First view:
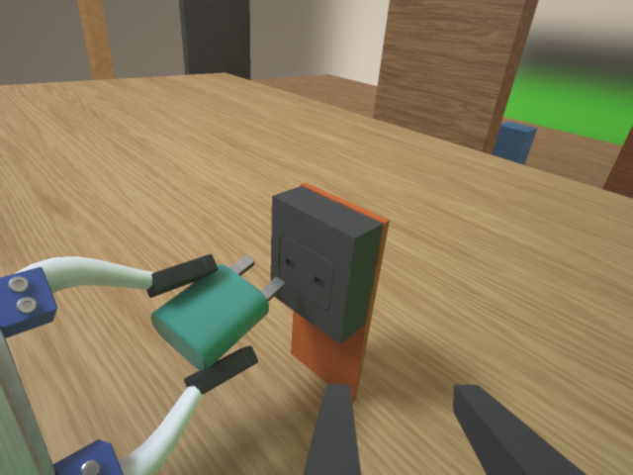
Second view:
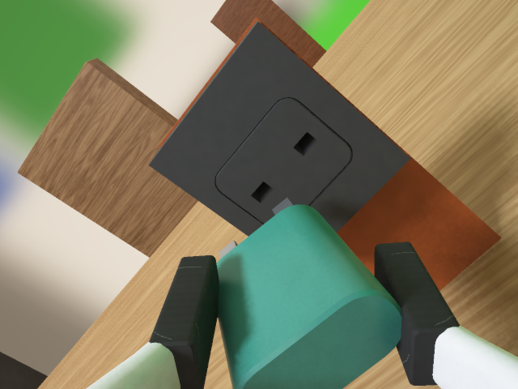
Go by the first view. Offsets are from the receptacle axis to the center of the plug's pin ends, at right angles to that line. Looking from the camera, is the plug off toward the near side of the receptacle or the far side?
Far side
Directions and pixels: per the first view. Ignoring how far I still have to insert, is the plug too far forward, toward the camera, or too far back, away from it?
It's too far back.
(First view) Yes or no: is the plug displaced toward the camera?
No
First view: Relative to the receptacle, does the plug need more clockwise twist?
No.
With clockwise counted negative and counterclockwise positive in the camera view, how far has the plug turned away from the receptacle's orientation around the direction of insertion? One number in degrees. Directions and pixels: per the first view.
-13.5°
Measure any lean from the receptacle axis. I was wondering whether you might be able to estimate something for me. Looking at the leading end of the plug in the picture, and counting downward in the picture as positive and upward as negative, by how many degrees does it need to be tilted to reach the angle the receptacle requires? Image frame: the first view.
+11.3°
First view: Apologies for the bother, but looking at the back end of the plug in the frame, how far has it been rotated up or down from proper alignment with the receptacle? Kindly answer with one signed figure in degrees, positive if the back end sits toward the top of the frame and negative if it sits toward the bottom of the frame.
-11.3°
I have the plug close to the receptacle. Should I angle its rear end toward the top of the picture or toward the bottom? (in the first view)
Top
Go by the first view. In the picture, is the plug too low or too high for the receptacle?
It's too high in the picture.
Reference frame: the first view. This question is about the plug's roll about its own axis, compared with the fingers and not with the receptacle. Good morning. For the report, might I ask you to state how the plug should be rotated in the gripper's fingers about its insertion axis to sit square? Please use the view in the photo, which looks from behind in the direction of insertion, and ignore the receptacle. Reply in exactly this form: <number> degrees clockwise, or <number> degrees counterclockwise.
31.1 degrees clockwise
